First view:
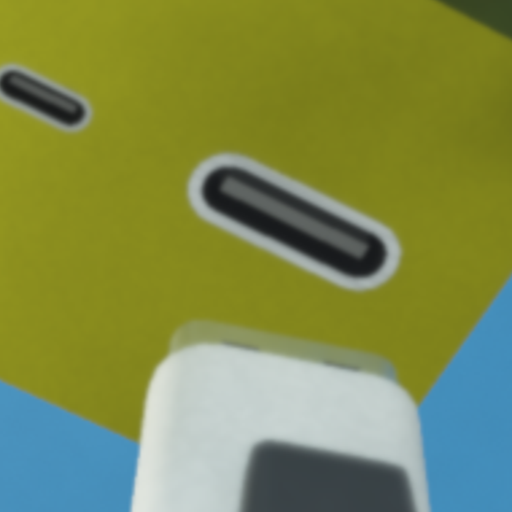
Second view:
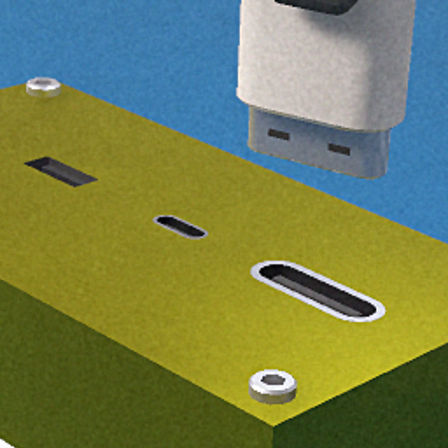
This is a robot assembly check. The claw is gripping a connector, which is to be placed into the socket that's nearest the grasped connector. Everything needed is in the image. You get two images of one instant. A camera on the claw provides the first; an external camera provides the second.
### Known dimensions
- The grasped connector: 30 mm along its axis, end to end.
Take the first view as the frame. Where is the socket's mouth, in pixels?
(295, 222)
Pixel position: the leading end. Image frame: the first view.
(284, 361)
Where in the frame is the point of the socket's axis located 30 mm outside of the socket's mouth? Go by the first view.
(294, 426)
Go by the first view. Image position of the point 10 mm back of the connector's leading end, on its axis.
(283, 438)
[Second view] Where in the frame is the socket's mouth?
(316, 290)
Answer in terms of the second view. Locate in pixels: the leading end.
(316, 159)
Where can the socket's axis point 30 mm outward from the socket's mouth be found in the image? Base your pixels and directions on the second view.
(332, 74)
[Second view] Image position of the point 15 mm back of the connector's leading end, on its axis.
(324, 44)
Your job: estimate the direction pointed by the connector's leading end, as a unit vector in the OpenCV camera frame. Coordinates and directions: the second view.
[-0.08, 0.86, 0.50]
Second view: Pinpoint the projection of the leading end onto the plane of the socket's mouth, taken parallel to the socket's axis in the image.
(307, 295)
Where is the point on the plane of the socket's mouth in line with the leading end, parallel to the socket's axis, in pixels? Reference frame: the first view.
(285, 239)
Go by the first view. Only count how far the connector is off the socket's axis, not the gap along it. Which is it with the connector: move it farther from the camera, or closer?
Move it closer to the camera, 1.8 mm.
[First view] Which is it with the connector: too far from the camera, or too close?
Too far from the camera, 1.8 mm.
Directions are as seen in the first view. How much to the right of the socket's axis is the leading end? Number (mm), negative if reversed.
-0.9
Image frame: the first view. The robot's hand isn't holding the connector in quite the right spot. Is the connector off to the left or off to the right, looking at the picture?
It's off to the left.
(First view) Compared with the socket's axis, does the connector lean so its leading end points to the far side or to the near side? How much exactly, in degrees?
far side, 0.1°
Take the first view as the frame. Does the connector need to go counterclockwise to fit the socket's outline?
No
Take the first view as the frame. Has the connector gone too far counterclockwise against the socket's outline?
Yes
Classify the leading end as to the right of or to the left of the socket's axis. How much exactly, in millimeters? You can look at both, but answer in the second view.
left, 1.2 mm
